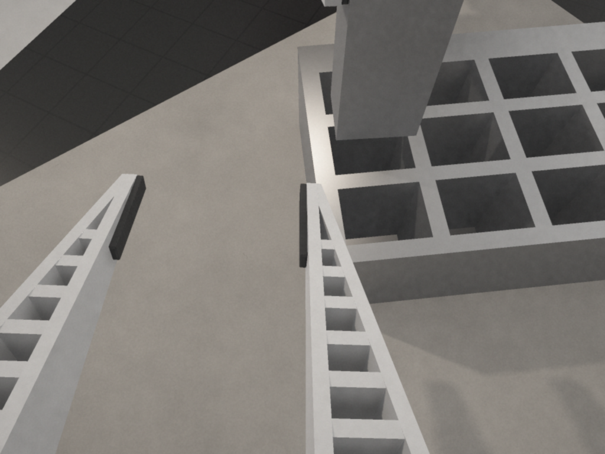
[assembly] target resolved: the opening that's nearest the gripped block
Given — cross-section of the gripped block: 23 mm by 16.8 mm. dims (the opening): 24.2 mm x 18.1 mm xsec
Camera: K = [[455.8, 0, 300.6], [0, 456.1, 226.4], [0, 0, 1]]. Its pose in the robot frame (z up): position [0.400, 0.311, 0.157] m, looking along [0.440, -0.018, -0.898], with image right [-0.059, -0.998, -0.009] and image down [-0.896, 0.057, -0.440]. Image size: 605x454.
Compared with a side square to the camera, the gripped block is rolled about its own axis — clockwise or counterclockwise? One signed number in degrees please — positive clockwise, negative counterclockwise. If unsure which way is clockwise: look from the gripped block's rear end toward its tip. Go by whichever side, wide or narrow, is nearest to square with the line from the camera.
-16.4

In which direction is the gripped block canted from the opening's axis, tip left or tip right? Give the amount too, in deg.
0.0 degrees

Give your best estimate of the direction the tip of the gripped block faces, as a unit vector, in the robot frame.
[0.00, 0.00, -1.00]

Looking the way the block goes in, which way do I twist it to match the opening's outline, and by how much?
Counterclockwise, 2.2°

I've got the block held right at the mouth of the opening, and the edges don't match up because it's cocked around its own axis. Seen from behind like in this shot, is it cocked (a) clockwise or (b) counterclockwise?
a

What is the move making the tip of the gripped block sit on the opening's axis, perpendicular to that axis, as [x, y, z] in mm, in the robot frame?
[-4.8, 0.0, 0.0]

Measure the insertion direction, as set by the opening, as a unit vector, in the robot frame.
[0.00, 0.00, -1.00]

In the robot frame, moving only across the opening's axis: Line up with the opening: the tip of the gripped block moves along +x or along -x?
-x

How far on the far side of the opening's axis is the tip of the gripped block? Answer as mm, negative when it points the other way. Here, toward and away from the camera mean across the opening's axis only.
+5

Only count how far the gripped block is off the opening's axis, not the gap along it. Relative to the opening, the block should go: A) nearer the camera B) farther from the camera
A

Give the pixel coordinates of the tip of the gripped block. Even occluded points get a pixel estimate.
[372, 116]

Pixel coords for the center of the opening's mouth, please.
[370, 146]

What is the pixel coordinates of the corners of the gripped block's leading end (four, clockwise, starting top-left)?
[332, 97], [404, 93], [413, 135], [337, 139]

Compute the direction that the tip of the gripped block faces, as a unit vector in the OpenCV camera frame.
[0.01, 0.44, 0.90]

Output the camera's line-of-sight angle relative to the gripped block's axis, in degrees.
40.4 degrees

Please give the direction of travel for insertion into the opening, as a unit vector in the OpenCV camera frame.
[0.01, 0.44, 0.90]

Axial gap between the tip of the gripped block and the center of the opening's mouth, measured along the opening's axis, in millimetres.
9 mm

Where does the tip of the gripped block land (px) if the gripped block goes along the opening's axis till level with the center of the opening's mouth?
[368, 134]

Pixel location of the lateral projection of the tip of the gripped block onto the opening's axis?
[374, 129]
